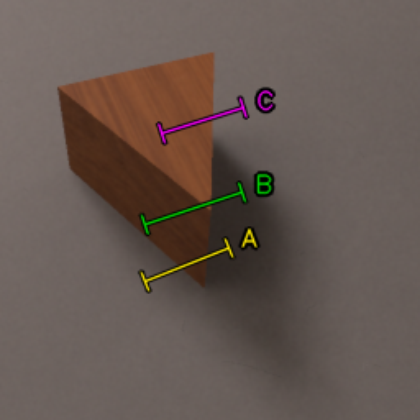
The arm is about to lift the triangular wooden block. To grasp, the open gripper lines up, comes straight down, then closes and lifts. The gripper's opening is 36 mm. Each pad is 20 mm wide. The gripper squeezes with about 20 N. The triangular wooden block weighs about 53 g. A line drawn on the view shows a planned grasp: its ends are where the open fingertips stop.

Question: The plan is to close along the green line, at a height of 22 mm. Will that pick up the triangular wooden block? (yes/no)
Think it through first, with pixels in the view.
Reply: Open fingertips: [144, 224] and [242, 192]
Way in: clear.
The fingers overlap it by 20 mm from their tips.
Width at the pads: 22 mm
Once gripped, the pads press on it about 25° from head-on.
Weight: about 53 g
Center of mass: [159, 153], 28 mm horizontally from the middle of where it's gripped
The pads can hold that.
Answer: yes
